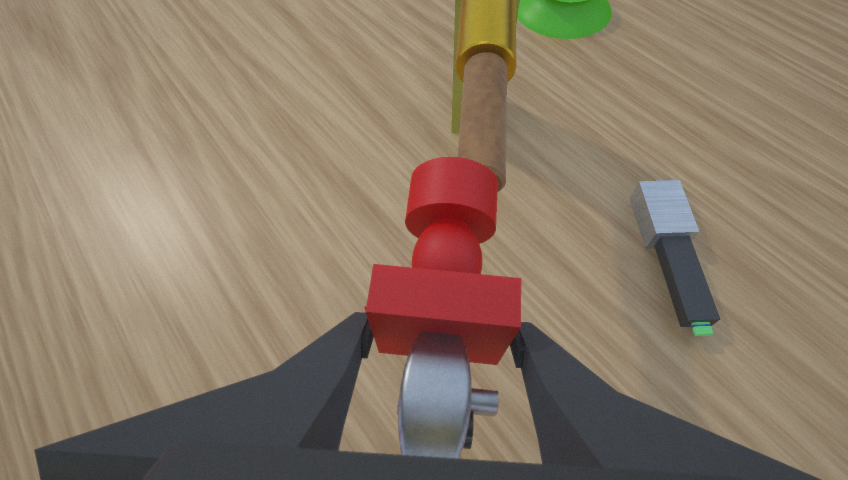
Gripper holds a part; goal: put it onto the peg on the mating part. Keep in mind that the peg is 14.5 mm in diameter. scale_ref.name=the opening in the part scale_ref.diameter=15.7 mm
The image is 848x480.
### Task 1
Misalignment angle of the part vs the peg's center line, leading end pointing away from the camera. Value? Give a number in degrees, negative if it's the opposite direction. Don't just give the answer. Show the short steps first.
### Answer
If it were straight, the part would be seen about 52° from end-on
It's seen about 56° from end-on
Its back end leans 56 - 52 = 4° farther from the camera, so its leading end points closer to the camera
Final answer: -4
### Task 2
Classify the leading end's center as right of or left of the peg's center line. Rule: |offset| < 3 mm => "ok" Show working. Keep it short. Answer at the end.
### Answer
Leading end at (454, 182), peg at (480, 184)
Gap along the axis ≈ 1.1 mm
Pushed straight on, it lands at (454, 179)
Its miss has a component of 26.5 px left
Scale that way ≈ 3.47 px/mm
Offset = 26.5 / 3.47 = 7.6 mm
Final answer: left
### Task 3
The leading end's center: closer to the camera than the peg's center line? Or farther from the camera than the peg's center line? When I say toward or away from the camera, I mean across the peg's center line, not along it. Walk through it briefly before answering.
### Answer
Leading end at (454, 182), peg at (480, 184)
Gap along the axis ≈ 1.1 mm
Pushed straight on, it lands at (454, 179)
Its miss has a component of 3.3 px closer to the camera
Scale that way ≈ 2.16 px/mm
Offset = 3.3 / 2.16 = 1.5 mm
Final answer: closer
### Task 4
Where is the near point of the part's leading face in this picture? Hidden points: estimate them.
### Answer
(454, 156)
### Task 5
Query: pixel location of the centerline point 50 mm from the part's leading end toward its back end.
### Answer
(438, 355)
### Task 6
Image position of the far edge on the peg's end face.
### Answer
(479, 196)
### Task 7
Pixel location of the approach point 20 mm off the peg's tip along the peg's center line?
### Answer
(478, 243)
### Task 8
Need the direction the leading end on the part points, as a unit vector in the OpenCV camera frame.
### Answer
[0.10, -0.89, 0.45]
